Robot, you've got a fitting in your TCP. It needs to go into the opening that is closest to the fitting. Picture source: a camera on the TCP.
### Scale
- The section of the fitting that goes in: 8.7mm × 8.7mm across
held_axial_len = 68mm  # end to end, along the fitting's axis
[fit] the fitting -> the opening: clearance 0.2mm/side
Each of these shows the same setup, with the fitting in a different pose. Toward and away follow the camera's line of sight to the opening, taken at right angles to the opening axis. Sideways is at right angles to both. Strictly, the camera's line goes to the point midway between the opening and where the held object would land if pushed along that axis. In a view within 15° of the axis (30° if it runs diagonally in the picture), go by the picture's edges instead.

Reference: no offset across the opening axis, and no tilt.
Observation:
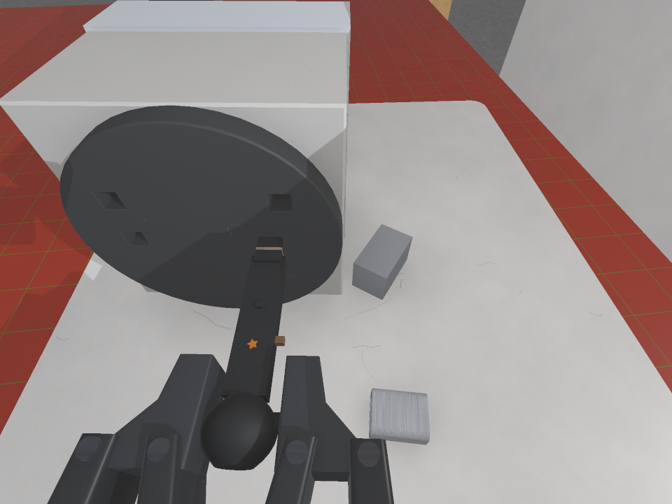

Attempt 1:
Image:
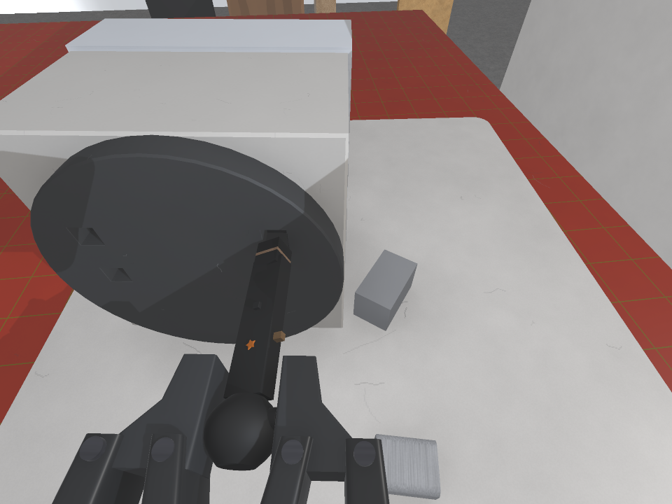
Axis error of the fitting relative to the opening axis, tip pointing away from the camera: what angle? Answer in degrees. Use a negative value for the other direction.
0
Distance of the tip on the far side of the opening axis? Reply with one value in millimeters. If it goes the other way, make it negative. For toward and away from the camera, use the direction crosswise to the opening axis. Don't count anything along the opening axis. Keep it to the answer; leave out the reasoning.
2
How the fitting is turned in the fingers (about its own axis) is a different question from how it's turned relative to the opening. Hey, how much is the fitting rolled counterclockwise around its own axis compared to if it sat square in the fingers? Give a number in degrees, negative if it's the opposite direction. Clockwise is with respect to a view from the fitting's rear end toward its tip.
25

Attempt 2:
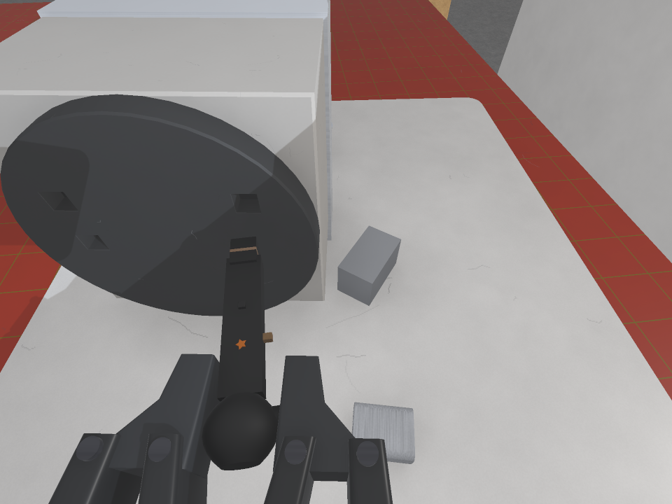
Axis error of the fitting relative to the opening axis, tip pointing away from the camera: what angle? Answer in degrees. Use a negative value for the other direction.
3
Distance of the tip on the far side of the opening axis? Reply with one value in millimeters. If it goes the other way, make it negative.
8
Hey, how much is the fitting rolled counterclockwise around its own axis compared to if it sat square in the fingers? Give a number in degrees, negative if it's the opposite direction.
0

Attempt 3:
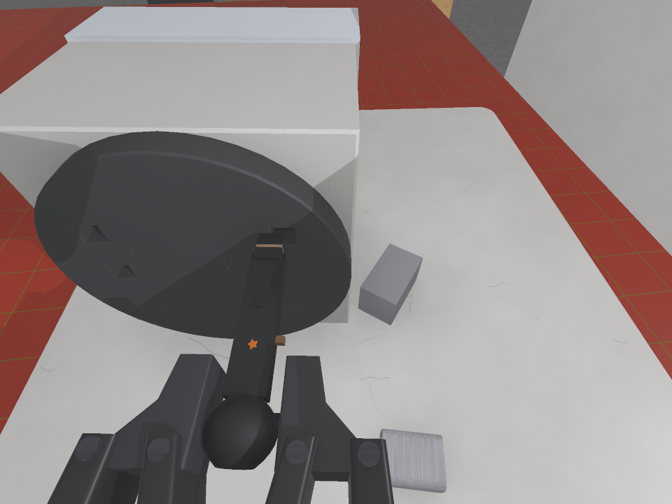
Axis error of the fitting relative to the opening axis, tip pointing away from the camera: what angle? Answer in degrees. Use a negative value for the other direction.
-2
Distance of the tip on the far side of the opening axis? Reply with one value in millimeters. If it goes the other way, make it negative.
2
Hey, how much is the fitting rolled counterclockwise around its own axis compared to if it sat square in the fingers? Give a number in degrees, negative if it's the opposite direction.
0

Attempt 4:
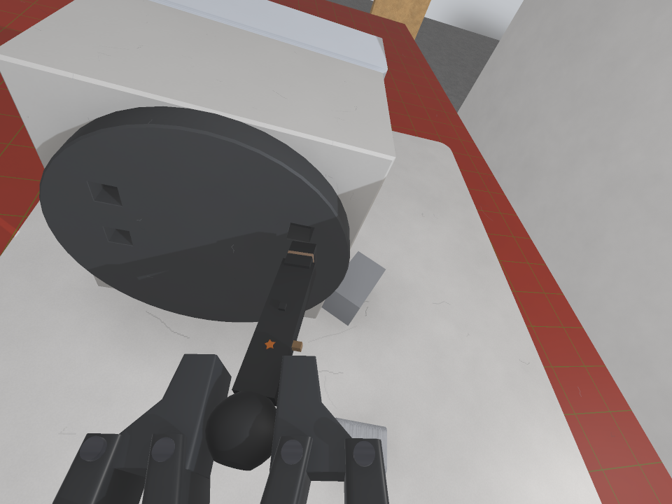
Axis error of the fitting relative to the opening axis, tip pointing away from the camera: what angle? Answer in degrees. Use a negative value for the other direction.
1
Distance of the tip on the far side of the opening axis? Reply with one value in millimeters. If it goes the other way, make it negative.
-2
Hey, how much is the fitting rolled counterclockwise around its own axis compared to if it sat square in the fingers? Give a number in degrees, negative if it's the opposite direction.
0

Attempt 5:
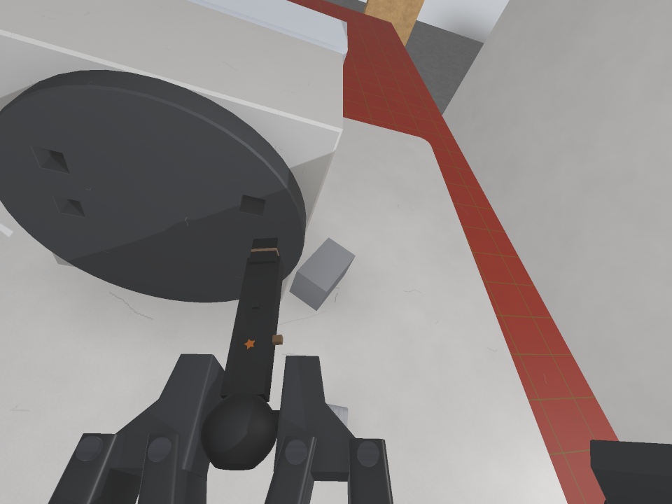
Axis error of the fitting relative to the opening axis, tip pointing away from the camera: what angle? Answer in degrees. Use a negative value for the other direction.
1
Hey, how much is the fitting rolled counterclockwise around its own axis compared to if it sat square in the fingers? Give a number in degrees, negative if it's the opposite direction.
4

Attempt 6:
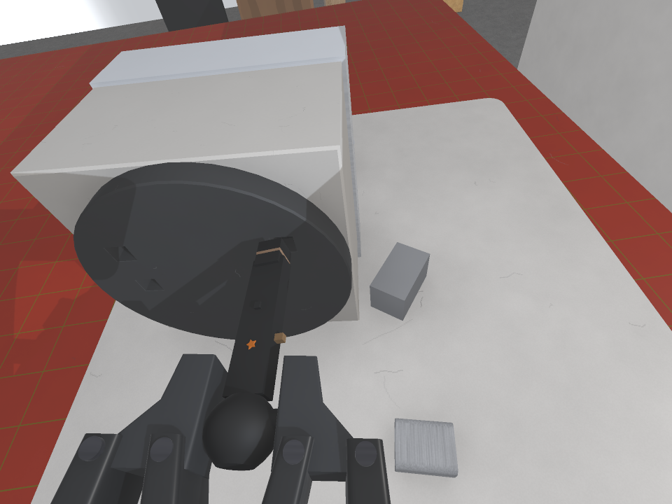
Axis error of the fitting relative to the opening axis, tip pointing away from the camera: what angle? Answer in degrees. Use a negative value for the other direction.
2
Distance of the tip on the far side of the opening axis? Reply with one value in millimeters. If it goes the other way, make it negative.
-8
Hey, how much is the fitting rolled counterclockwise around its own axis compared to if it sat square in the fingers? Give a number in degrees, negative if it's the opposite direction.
18

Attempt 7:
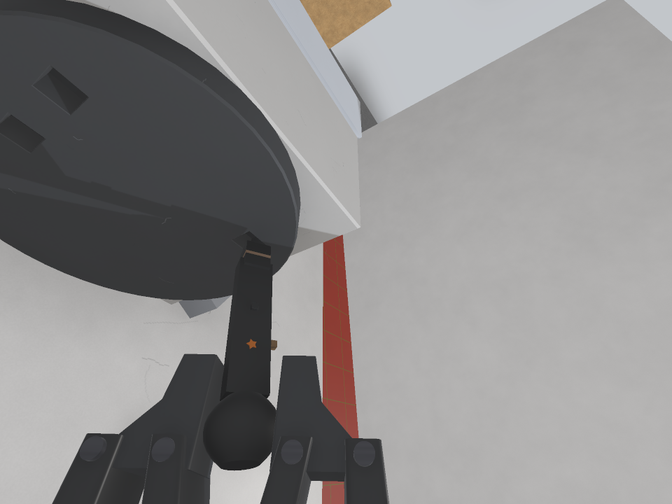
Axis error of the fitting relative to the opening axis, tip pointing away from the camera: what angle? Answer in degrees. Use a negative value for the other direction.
6
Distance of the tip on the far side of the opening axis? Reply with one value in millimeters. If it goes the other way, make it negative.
-4
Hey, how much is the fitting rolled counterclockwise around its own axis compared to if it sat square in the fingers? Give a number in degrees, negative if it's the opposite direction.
-27
